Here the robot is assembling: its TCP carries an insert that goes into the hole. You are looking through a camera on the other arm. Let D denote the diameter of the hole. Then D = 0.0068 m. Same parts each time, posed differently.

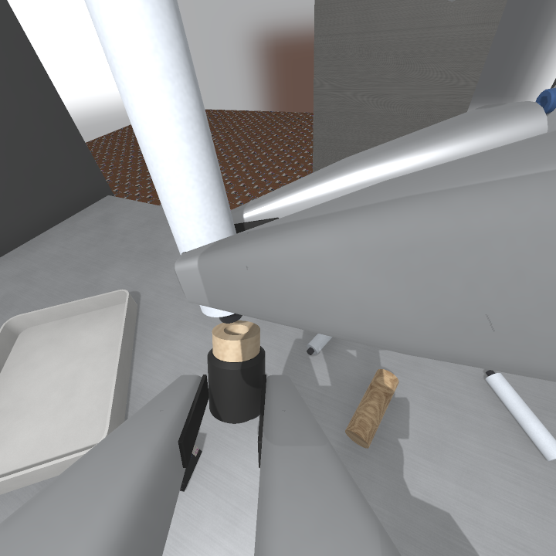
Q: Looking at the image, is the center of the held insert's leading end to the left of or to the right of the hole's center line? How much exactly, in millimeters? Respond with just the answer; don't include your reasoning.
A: 1 mm left
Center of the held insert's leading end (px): (231, 316)
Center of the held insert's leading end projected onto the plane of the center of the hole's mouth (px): (231, 329)

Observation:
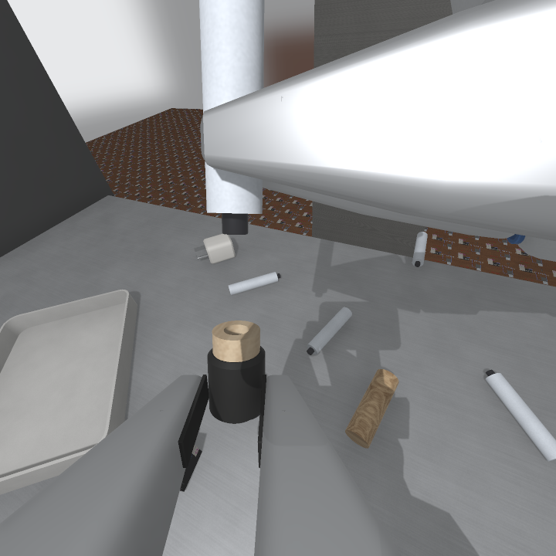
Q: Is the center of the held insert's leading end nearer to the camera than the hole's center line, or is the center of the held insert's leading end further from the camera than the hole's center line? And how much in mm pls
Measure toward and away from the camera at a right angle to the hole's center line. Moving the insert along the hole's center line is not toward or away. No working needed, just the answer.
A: 0 mm
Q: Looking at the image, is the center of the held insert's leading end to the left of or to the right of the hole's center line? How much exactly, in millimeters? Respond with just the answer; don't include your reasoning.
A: 0 mm
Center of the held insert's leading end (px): (235, 233)
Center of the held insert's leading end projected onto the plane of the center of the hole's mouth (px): (236, 329)

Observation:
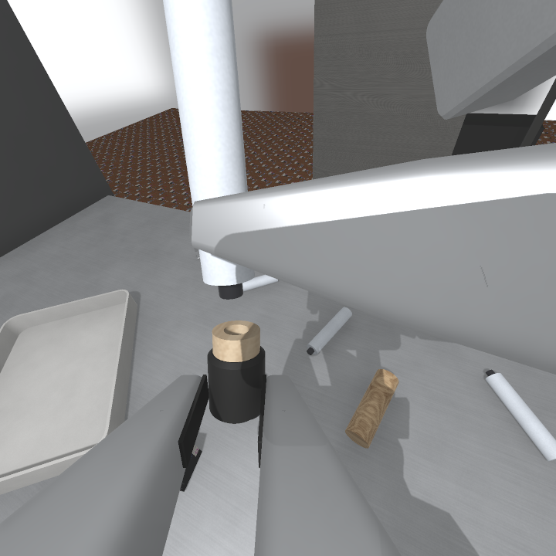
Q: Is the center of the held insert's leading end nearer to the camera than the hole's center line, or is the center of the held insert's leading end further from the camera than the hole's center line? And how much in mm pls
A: 1 mm further
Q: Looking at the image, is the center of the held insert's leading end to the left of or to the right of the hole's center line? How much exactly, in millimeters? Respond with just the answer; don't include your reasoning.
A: 1 mm left
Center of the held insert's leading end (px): (231, 295)
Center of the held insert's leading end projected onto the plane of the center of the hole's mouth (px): (232, 327)

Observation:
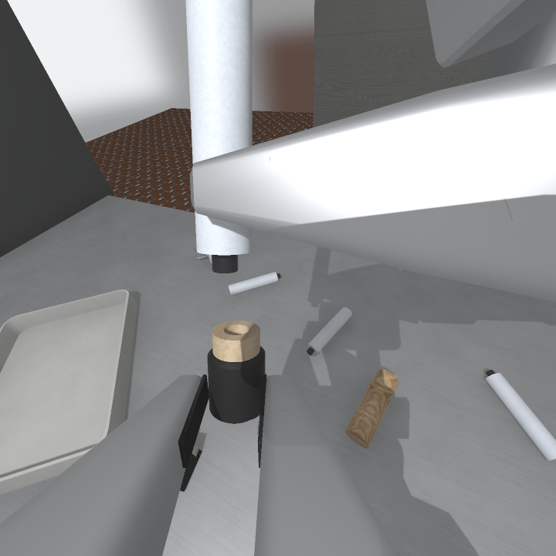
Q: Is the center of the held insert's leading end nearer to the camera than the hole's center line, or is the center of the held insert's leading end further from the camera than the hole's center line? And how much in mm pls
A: 1 mm nearer
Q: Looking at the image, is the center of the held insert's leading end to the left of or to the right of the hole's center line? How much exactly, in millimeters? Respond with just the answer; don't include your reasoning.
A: 3 mm left
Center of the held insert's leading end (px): (225, 270)
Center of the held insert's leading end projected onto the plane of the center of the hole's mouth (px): (226, 331)

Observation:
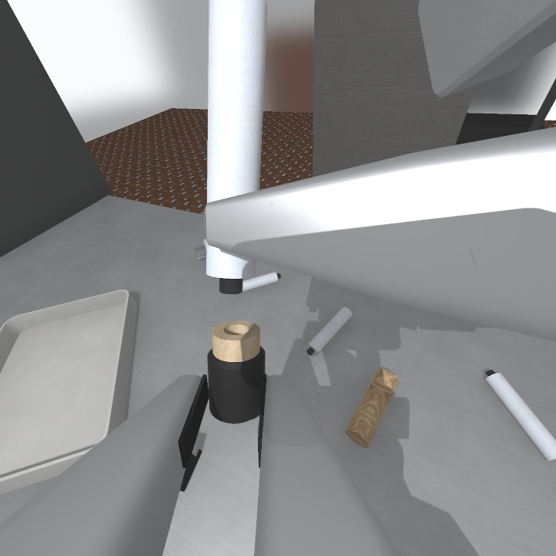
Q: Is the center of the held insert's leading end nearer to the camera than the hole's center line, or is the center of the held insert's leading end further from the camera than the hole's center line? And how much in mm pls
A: 4 mm further
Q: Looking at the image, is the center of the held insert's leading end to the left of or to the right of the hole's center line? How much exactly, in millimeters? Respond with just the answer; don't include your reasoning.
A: 1 mm left
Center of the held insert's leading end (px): (230, 291)
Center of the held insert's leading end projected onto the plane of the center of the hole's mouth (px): (231, 323)

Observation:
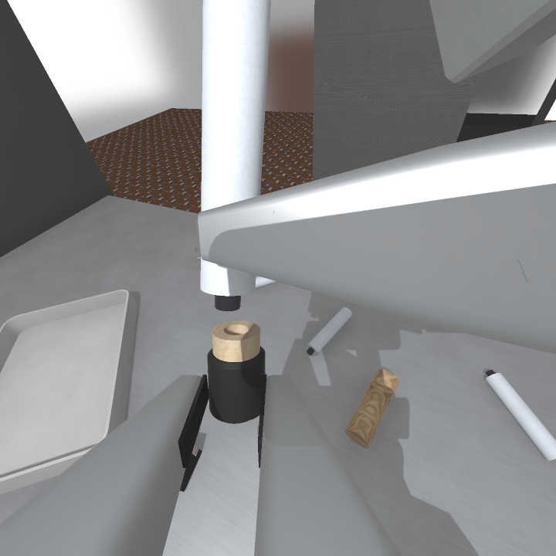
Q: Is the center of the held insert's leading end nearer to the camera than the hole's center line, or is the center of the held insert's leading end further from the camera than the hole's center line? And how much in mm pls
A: 3 mm nearer
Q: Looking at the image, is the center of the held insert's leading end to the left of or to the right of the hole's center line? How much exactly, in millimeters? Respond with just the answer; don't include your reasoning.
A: 2 mm left
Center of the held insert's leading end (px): (227, 307)
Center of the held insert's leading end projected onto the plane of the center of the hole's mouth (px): (228, 334)

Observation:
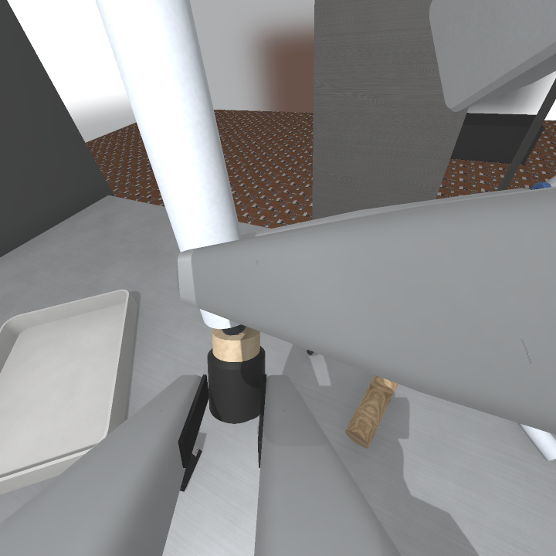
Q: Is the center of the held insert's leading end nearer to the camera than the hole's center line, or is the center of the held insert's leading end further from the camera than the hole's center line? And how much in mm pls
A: 3 mm nearer
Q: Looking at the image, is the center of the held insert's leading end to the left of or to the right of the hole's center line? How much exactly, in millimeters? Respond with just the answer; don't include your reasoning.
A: 0 mm
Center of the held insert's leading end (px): (234, 327)
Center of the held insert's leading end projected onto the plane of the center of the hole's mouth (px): (234, 334)

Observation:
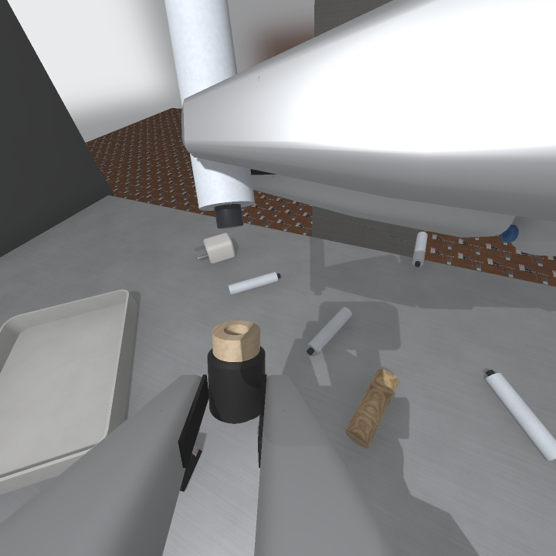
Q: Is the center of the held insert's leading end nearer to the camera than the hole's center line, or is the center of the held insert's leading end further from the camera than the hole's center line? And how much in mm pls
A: 1 mm nearer
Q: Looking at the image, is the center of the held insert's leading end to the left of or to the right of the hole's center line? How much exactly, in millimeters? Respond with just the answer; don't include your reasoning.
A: 1 mm left
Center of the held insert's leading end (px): (230, 227)
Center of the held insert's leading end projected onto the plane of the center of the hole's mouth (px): (232, 331)
